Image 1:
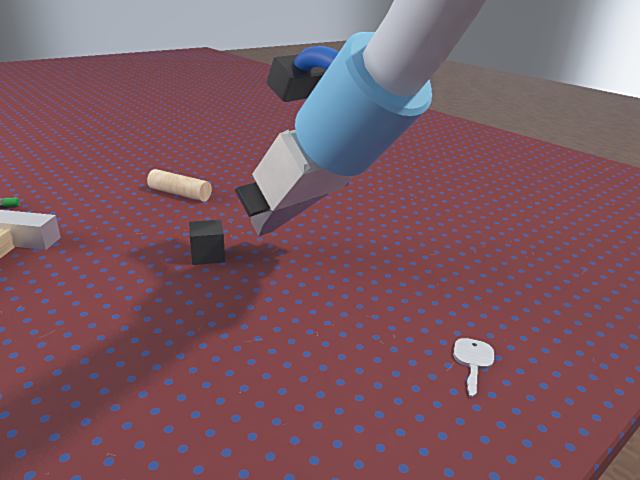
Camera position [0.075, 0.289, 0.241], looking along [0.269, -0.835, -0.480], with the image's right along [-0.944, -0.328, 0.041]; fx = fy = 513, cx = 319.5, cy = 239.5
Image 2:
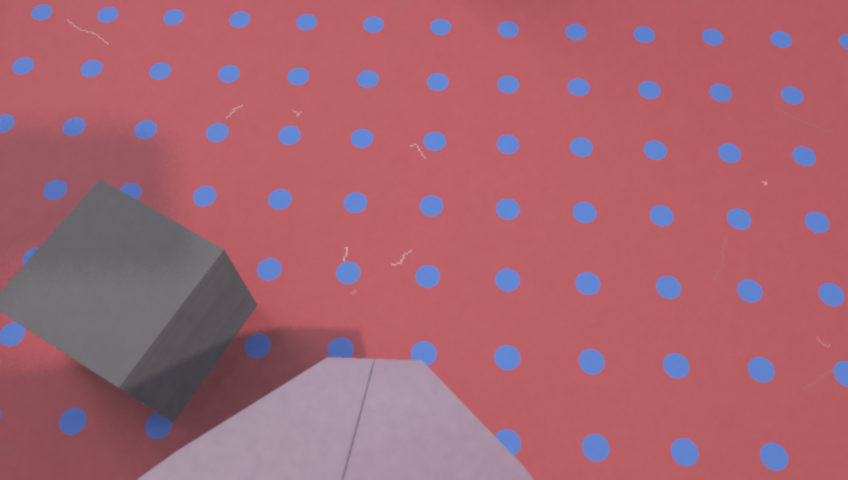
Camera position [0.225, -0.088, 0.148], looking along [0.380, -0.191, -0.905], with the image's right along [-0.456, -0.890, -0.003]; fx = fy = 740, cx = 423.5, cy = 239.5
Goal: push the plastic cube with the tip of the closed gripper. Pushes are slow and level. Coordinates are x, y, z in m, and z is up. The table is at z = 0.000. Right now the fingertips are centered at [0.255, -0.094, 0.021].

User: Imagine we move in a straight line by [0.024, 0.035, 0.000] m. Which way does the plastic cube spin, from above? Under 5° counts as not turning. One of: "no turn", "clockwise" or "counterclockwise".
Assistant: clockwise

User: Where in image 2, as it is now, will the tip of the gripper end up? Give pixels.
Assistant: [134, 365]

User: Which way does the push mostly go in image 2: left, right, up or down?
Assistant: left
